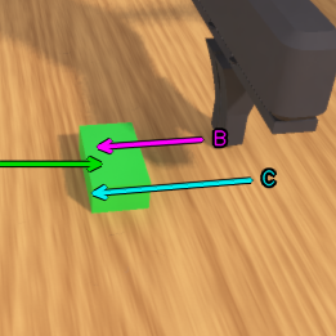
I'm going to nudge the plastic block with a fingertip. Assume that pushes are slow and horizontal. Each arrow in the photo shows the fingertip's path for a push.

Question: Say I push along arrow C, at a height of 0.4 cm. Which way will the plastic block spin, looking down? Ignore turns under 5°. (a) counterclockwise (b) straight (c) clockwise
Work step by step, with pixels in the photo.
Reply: The push goes from [250, 180] to [94, 193].
In the photo, it goes mostly left.
The center of mass is at [112, 165]. Projected to the push's height, it's at [112, 171].
The push's line passes below the center of mass.
Pushing left, below the center of mass, turns it clockwise.
Answer: c
